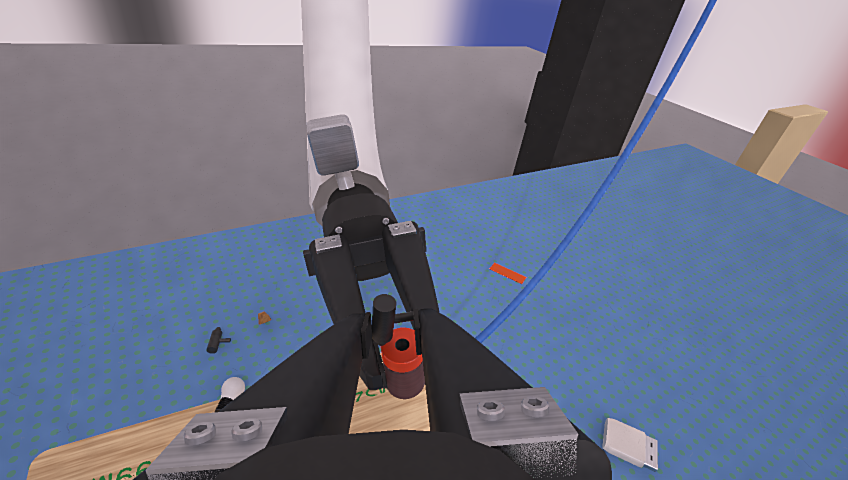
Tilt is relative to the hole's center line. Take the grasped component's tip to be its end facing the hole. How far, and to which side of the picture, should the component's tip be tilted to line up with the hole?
8° to the right
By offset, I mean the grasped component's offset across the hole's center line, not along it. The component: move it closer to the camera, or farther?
Closer
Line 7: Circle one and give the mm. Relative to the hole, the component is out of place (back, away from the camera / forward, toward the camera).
Back, away from the camera, 2 mm
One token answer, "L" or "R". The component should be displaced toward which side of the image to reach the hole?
R
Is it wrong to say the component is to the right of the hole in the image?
Yes
